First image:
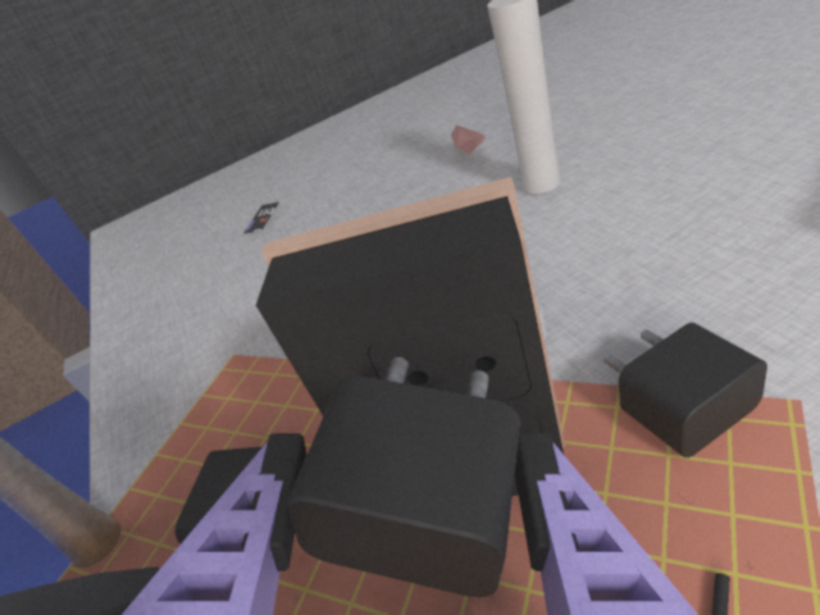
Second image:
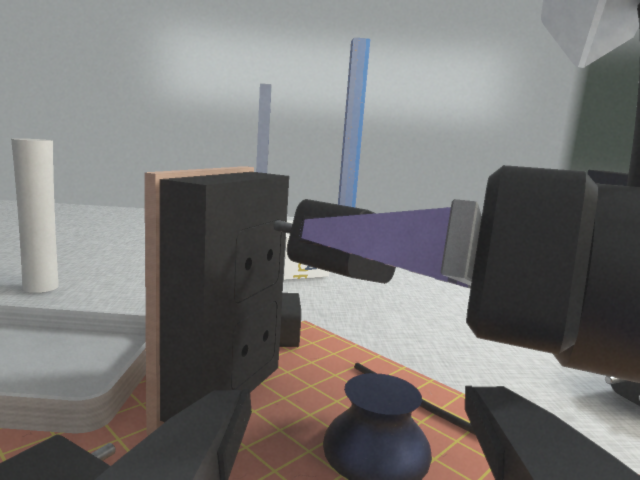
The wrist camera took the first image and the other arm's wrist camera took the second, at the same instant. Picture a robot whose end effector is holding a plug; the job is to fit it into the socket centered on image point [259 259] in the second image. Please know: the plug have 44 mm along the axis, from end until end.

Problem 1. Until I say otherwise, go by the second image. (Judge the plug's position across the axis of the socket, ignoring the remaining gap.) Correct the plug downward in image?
Yes
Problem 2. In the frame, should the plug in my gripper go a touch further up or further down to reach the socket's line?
down
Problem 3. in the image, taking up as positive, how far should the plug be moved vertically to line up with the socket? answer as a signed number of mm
-15.5 mm
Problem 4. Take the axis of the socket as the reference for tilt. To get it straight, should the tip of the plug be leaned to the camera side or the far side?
Lean it 14° to the camera side.
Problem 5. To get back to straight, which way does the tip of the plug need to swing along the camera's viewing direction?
Toward the camera
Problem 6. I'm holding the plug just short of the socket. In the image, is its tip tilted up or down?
Up
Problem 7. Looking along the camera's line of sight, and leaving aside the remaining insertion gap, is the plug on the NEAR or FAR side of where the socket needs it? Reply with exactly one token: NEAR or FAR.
NEAR
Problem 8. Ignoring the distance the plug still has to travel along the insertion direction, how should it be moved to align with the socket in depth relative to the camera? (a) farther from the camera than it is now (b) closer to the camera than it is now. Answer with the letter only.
a
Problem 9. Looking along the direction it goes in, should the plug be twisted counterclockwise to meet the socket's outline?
Yes.
